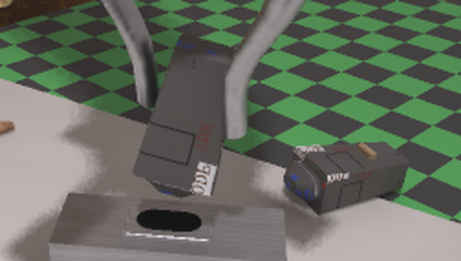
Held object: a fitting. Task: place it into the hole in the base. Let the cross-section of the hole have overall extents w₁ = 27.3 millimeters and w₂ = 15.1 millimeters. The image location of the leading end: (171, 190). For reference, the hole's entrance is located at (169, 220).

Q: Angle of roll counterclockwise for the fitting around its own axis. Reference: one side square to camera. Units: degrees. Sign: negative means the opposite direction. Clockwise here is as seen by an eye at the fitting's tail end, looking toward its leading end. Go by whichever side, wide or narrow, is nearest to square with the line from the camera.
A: -2
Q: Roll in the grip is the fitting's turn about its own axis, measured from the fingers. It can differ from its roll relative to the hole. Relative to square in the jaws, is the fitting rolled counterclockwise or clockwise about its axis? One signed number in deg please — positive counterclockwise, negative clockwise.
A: 30
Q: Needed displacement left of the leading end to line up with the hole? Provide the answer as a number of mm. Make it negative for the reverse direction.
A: 0.4
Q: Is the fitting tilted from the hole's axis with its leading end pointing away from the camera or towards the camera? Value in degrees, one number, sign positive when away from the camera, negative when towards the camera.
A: 1
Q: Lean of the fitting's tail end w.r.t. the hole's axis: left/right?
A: Right
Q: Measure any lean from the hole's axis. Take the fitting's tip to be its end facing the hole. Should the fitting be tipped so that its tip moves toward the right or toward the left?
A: Its tip should move toward the right.
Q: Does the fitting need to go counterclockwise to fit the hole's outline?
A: Yes
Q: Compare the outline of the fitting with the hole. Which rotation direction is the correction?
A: Counterclockwise
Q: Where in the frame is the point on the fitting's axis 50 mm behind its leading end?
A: (201, 77)
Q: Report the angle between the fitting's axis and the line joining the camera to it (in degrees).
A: 57°
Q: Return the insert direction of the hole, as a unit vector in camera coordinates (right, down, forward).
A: [0.00, 0.79, 0.61]
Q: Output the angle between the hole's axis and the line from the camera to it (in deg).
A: 55°
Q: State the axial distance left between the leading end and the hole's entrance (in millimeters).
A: 14.5 mm
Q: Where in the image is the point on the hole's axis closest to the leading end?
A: (170, 191)
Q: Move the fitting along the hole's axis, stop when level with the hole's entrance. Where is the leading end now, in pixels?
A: (169, 219)
